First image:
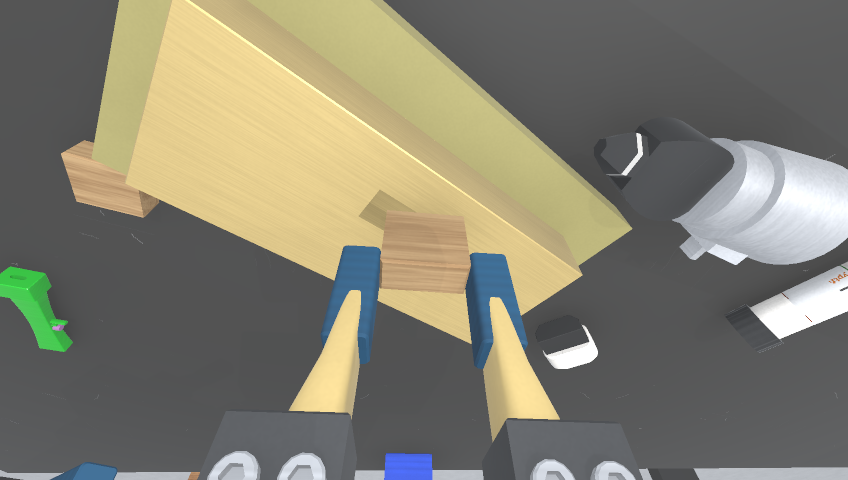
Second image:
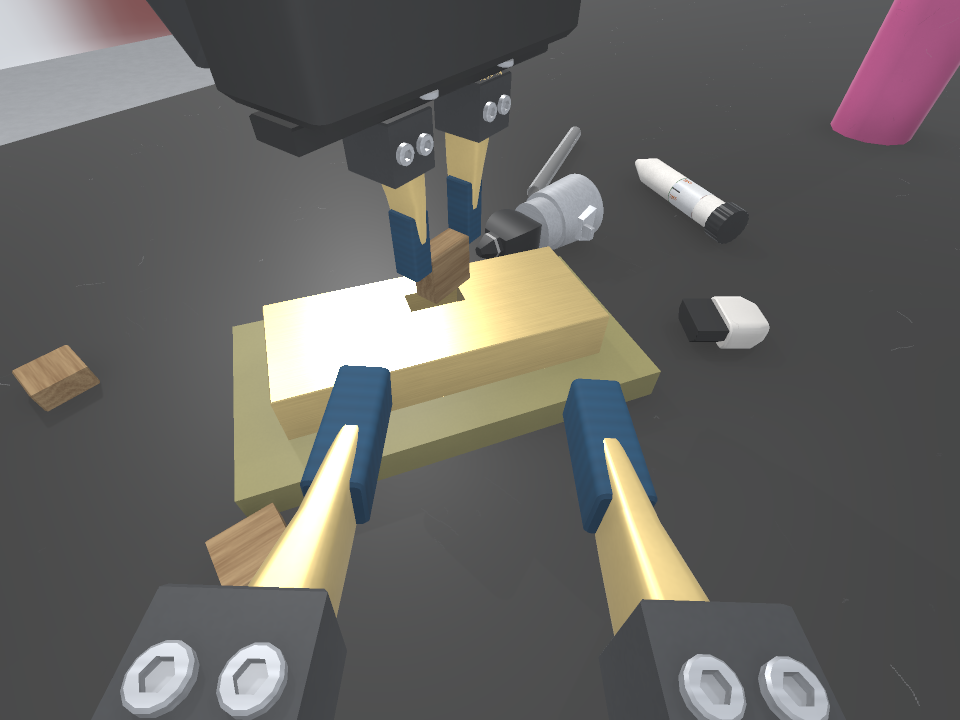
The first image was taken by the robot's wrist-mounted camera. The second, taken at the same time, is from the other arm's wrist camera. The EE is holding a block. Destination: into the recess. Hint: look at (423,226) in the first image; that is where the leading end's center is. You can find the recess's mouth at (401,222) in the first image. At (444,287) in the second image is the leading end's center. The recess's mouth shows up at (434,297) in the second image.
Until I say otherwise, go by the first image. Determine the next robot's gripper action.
Twist the block 32° clockwise, as seen from its rear end. Move the block 6.2 mm left. Then guide it straight in.
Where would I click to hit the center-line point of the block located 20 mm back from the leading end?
(423,277)
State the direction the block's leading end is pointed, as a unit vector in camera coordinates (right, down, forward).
[0.00, -0.64, 0.77]
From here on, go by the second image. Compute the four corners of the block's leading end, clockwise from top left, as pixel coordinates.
(419,295), (451,271), (467,279), (436,304)
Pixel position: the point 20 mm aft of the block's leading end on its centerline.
(441,244)
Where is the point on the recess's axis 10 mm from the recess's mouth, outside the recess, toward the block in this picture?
(433,277)
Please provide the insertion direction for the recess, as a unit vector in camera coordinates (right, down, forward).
[-0.01, 0.69, 0.72]
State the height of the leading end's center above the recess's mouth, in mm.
1.2 mm
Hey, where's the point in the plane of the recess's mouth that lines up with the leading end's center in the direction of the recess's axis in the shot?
(444,289)
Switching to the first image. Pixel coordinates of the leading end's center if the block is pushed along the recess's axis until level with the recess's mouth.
(423,223)
